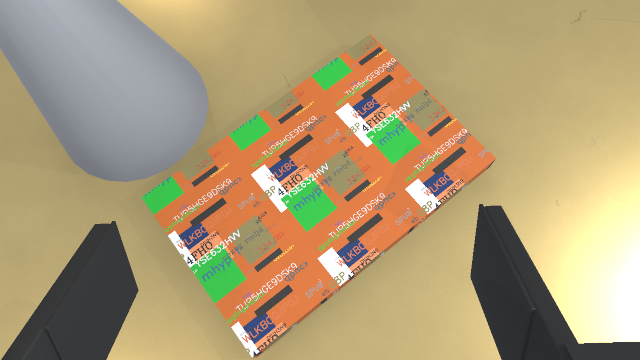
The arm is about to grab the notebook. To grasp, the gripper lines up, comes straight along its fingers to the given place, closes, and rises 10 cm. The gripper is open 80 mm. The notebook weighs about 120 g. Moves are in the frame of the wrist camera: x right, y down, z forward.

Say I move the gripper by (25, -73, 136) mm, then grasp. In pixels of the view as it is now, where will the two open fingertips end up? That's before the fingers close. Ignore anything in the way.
(281, 72) and (439, 63)

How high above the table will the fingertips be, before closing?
9 mm

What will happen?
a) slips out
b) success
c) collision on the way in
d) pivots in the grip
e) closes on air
c
